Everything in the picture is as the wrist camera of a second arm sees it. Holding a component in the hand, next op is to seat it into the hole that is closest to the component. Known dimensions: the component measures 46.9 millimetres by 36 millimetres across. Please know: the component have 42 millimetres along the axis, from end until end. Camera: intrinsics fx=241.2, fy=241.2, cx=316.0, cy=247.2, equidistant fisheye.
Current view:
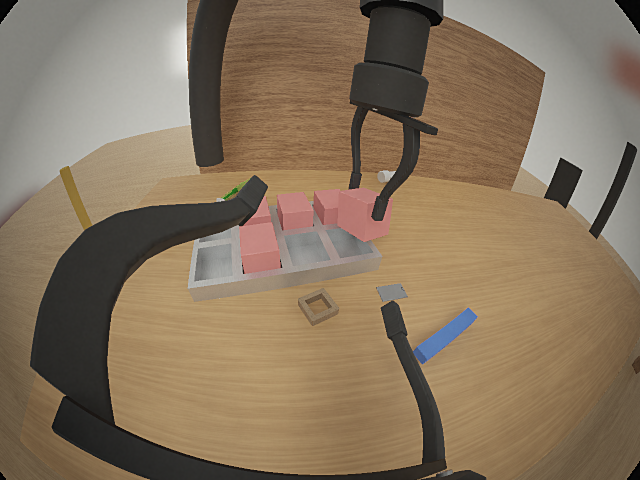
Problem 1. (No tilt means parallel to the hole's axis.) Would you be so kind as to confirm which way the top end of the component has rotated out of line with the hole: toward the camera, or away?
Away
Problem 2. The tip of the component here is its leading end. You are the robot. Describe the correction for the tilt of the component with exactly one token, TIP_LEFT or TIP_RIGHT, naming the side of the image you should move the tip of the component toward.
TIP_LEFT
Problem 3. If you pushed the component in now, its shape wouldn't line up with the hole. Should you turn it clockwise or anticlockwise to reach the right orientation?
Turn it clockwise.
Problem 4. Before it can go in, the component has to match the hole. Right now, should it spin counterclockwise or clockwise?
clockwise
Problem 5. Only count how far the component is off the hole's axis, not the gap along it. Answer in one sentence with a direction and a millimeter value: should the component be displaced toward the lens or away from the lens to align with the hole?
It should be displaced 7.5 mm toward the lens.
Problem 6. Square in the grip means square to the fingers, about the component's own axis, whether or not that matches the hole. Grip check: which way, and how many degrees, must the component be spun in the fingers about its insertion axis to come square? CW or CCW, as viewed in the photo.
CW 14°
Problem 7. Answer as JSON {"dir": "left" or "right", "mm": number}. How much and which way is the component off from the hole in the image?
{"dir": "right", "mm": 13.1}
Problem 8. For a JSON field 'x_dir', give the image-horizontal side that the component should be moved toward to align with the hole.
left
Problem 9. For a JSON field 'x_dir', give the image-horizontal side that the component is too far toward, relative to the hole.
right
